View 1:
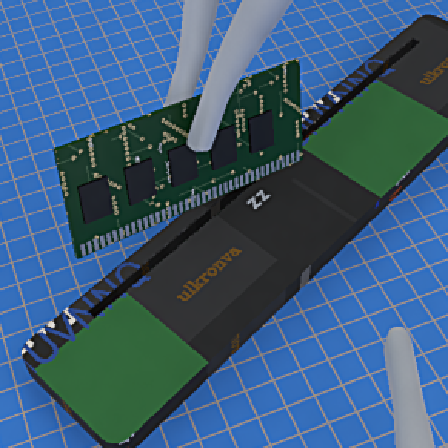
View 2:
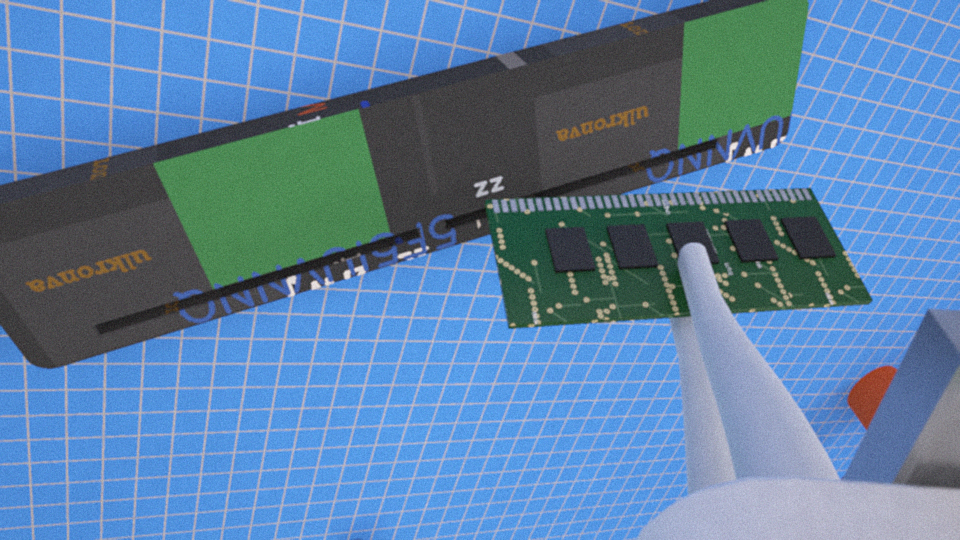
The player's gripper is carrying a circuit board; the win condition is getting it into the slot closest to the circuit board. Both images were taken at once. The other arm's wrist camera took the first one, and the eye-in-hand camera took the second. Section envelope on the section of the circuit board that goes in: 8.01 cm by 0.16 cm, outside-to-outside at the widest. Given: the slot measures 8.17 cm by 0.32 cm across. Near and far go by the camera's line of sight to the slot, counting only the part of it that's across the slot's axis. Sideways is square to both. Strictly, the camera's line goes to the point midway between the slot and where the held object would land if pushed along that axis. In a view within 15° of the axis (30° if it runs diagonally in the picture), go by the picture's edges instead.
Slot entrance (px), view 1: (184, 235)
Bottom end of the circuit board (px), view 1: (197, 205)
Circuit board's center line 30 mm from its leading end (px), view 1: (187, 111)
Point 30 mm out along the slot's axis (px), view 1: (179, 175)
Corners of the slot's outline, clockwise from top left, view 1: (88, 310), (262, 164), (269, 168), (95, 316)
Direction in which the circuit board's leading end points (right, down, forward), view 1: [0.10, 0.86, 0.51]
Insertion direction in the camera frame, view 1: [0.05, 0.62, 0.78]
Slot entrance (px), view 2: (586, 183)
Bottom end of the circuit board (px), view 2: (653, 195)
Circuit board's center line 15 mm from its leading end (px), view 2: (672, 245)
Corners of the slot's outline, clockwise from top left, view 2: (446, 220), (716, 138), (716, 148), (448, 230)
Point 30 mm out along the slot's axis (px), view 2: (641, 240)
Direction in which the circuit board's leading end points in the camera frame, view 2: [-0.14, -0.80, 0.58]
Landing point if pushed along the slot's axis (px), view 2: (598, 143)
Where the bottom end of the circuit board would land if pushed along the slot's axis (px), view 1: (201, 260)
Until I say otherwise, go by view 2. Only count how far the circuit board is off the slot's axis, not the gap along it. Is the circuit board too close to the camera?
Yes.
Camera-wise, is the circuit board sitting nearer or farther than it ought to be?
nearer
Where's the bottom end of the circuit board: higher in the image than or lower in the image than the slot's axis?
Higher
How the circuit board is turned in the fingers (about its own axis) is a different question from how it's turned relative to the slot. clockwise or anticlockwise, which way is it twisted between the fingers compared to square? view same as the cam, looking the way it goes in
clockwise
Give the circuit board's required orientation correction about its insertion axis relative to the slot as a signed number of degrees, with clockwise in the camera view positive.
-9°
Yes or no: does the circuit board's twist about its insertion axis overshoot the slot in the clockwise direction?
Yes
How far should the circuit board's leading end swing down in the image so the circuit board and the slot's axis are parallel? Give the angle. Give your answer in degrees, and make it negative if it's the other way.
+20
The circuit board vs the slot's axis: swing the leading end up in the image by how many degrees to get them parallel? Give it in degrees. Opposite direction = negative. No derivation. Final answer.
-20
